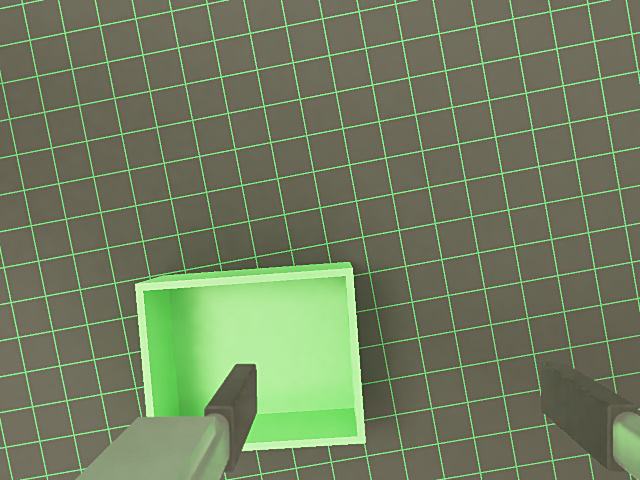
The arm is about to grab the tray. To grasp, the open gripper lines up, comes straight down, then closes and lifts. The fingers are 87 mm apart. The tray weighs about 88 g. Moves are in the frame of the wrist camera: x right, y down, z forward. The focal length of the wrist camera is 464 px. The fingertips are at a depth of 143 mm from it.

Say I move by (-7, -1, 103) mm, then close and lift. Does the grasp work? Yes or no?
No
